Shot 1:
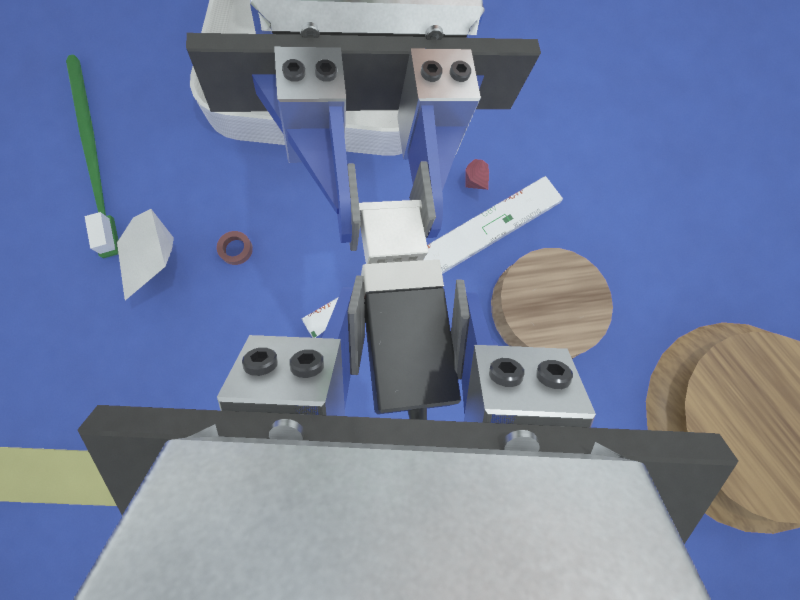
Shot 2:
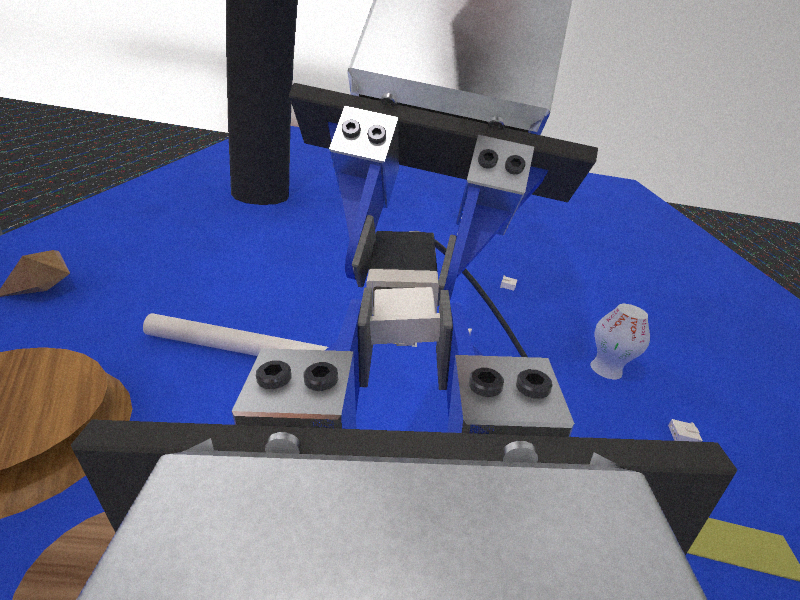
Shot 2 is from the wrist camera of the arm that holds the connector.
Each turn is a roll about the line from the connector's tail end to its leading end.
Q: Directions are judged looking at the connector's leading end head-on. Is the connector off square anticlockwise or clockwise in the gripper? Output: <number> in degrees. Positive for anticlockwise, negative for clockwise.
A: -4
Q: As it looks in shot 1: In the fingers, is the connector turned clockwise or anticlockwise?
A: clockwise
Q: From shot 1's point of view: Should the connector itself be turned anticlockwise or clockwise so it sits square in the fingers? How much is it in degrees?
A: 4° anticlockwise
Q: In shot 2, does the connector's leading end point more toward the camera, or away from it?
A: away
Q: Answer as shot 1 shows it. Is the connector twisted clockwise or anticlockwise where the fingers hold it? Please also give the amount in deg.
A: 4° clockwise
